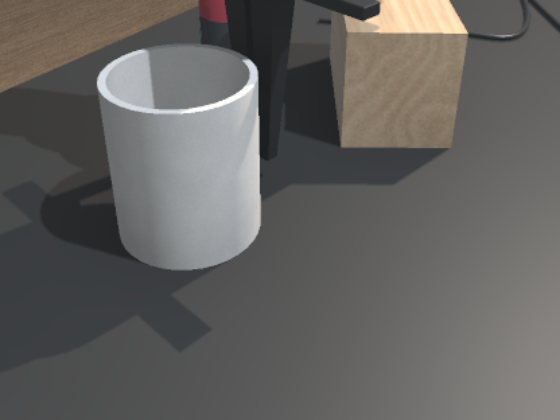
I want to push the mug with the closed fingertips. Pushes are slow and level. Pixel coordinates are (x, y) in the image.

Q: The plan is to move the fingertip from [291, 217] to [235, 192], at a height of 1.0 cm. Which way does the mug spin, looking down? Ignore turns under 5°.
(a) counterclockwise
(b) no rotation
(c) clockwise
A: a
